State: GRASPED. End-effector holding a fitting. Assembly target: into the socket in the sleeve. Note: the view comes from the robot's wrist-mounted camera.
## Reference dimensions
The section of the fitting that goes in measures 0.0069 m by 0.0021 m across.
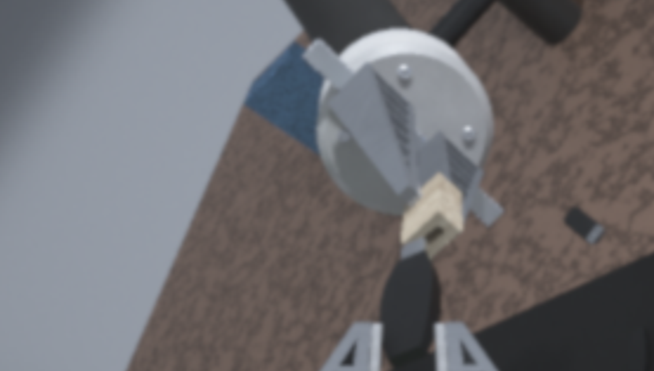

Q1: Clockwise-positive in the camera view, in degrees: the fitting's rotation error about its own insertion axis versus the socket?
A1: 18.2°

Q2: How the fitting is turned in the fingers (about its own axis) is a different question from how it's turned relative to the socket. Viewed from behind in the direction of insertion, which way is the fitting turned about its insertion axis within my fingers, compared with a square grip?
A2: Anticlockwise

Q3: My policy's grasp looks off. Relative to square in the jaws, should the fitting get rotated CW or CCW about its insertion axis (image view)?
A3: CW

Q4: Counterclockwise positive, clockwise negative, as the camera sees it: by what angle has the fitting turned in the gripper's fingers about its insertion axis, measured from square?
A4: 27.7°

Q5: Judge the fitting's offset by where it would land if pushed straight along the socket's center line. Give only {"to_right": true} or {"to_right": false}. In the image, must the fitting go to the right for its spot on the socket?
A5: {"to_right": true}

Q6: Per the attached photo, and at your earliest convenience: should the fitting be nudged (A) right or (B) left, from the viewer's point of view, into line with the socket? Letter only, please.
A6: A

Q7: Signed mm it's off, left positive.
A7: 4.1 mm

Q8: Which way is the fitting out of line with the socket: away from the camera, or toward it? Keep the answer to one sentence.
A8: It is out of line toward the camera.
